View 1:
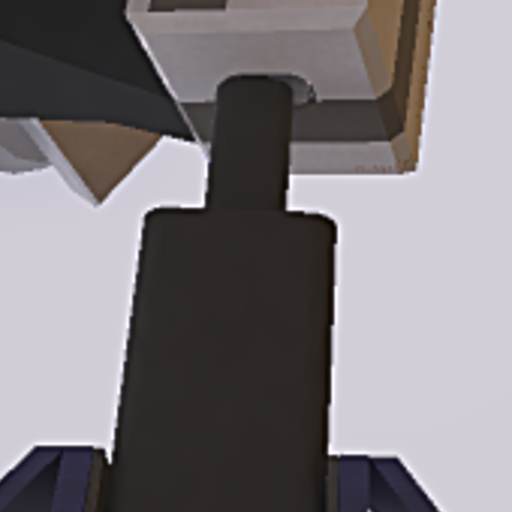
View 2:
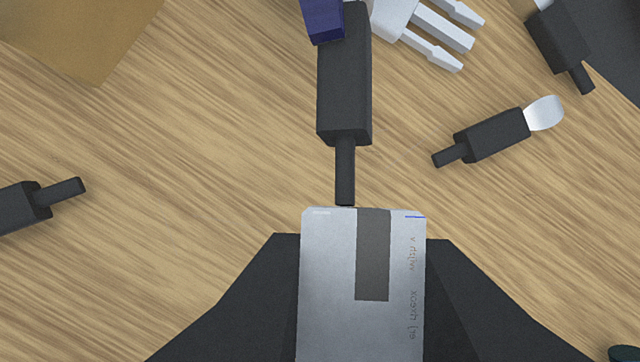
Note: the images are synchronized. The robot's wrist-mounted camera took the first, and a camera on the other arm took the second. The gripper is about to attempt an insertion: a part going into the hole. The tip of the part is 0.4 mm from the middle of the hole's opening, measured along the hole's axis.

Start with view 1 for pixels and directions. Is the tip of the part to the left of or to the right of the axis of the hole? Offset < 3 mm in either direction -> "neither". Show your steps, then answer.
Tip at (255, 91), hole at (269, 92)
Gap along the axis ≈ 0.4 mm
Pushed straight in, it lands at (256, 87)
Its miss has a component of 13.6 px left
Scale that way ≈ 13.32 px/mm
Offset = 13.6 / 13.32 = 1.0 mm
So: neither

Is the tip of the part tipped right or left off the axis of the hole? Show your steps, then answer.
Tip at (255, 91)
30 mm back along its center line: (223, 476)
If it were straight, that would be at (178, 480)
The difference has a component of 42.7 px right
At about 15.99 px/mm, that's 42.7 / 15.99 = 2.7 mm
Its back end leans asin(2.7 / 30) = 5° that way, so its tip points left
So: Left

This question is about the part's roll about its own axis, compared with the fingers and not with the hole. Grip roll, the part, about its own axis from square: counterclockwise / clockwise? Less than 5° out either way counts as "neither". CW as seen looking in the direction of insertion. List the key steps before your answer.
Across its tip, its midline runs from (216, 90) to (294, 93)
Square in the fingers, that would run from (216, 90) to (294, 93)
So it's rolled about 0°
So: neither

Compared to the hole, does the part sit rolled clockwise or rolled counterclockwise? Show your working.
Across its tip, its midline runs from (216, 90) to (294, 93)
Matched to the hole, that would run from (218, 95) to (293, 87)
So it's rolled about 13° clockwise
So: Clockwise

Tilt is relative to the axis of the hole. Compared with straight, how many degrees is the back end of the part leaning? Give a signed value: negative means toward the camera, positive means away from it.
-4°

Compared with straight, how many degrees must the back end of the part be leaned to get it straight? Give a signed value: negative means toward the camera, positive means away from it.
+4°

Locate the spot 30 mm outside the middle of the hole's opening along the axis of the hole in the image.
(195, 478)

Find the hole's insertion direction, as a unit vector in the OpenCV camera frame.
[0.12, -0.86, 0.49]

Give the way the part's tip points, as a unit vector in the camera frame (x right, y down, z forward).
[0.02, -0.84, 0.54]

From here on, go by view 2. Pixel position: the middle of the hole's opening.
(348, 207)

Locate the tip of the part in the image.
(345, 205)

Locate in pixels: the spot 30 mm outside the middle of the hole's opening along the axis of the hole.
(353, 58)

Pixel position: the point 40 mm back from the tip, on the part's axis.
(346, 16)

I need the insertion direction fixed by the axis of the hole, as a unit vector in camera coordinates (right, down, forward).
[-0.04, 1.00, -0.04]

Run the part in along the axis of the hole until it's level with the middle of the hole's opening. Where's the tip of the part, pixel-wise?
(345, 207)
